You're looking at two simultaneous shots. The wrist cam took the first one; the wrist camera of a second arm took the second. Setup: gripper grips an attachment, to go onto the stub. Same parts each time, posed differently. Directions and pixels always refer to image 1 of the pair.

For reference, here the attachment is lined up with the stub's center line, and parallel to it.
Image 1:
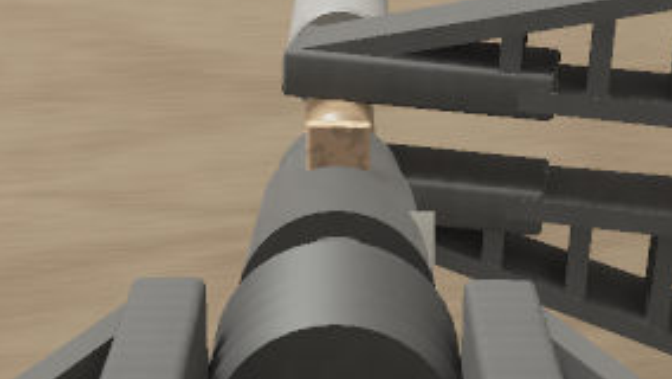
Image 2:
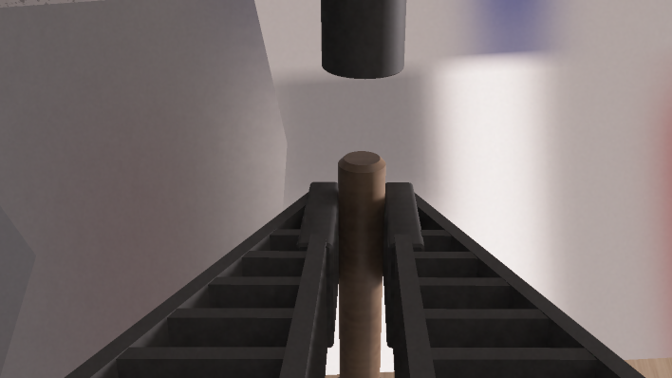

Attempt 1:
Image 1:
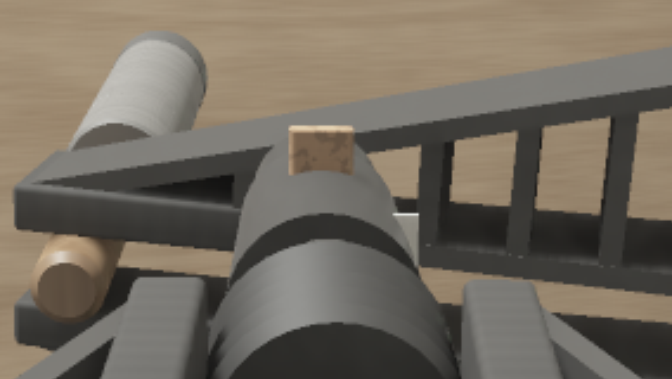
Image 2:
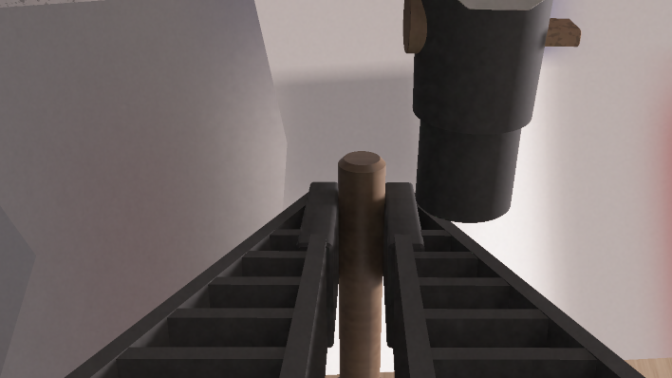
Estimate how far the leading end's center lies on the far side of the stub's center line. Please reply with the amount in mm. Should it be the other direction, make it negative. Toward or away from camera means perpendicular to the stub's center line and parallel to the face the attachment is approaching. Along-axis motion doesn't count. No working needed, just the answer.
-21.9

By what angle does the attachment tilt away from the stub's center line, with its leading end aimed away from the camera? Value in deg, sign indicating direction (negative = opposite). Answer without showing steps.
1
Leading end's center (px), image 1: [316, 192]
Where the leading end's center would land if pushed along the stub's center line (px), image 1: [317, 180]
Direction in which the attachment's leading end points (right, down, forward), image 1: [-0.08, -0.38, 0.92]

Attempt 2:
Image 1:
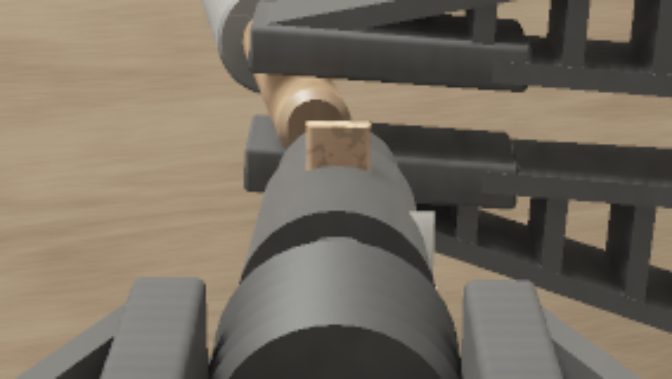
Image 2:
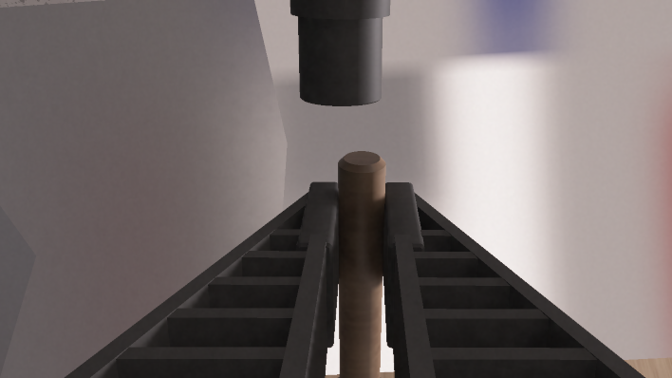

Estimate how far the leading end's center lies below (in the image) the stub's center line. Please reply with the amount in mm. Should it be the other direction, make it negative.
4.1

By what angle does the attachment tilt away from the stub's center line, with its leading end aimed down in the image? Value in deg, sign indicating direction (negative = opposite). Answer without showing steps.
0
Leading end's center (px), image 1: [338, 185]
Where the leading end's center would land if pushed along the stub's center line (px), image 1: [326, 160]
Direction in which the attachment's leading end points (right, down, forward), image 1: [-0.05, -0.39, 0.92]
